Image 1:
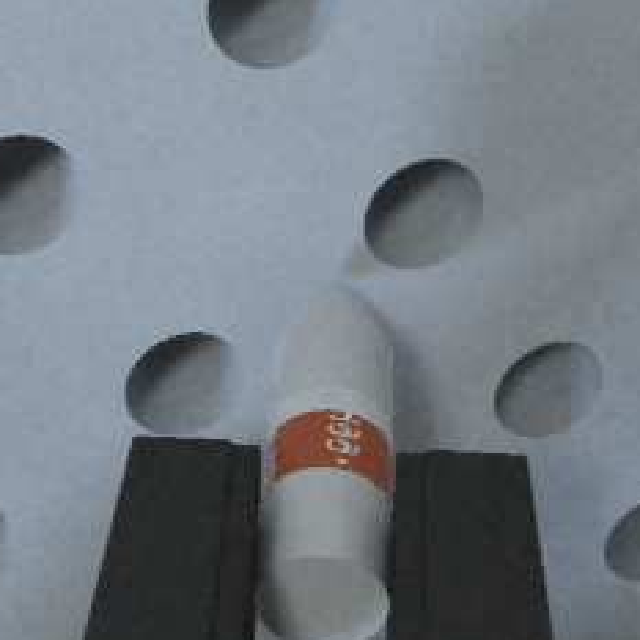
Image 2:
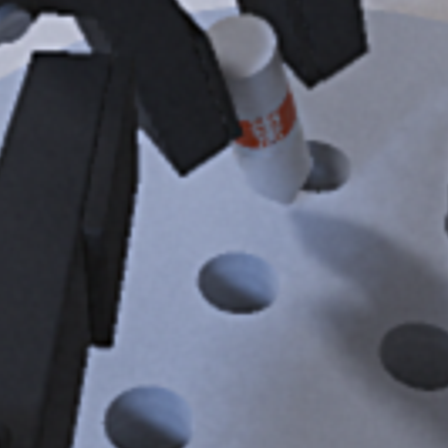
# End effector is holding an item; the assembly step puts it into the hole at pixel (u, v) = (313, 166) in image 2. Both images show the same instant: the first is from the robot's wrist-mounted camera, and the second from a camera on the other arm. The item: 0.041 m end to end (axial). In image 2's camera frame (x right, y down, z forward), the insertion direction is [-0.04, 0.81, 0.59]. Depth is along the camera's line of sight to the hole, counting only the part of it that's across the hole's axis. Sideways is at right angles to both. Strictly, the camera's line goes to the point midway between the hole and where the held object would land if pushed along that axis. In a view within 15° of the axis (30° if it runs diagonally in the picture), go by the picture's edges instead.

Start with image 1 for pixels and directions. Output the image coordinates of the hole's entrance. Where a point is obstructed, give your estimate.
(424, 215)
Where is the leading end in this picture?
(337, 292)
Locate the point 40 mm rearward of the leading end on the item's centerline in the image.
(321, 593)
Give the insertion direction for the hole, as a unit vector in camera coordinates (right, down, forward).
[-0.26, -0.54, 0.80]
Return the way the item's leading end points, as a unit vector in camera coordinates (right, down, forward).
[0.09, -0.63, 0.77]
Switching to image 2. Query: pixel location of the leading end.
(286, 198)
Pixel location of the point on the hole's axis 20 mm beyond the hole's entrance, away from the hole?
(325, 72)
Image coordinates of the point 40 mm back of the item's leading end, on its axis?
(237, 51)
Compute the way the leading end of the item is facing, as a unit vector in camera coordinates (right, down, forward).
[0.22, 0.62, 0.76]
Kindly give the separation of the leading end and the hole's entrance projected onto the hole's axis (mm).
2.2 mm
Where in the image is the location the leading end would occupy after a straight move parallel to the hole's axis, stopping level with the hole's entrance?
(285, 208)
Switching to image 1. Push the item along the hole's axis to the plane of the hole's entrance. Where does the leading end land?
(329, 280)
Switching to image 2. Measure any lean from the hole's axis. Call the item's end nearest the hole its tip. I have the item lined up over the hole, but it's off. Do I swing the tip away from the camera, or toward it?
Toward the camera.
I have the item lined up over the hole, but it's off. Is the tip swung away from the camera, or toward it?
Away from the camera.
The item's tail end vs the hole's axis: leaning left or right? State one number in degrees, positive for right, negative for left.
-13
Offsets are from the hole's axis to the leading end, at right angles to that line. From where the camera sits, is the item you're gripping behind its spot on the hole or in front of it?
In front
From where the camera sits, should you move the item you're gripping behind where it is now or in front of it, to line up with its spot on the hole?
Behind
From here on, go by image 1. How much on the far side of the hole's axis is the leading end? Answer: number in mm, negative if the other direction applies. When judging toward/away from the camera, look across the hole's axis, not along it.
+0.3
